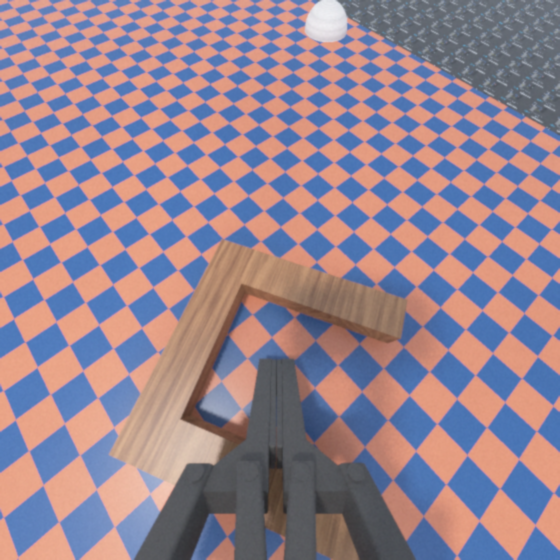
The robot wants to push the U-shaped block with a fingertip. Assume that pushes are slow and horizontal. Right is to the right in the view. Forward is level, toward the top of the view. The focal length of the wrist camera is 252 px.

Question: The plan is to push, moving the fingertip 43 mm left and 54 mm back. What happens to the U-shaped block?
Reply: It slides, and turns clockwise by about 15° (seen from above).
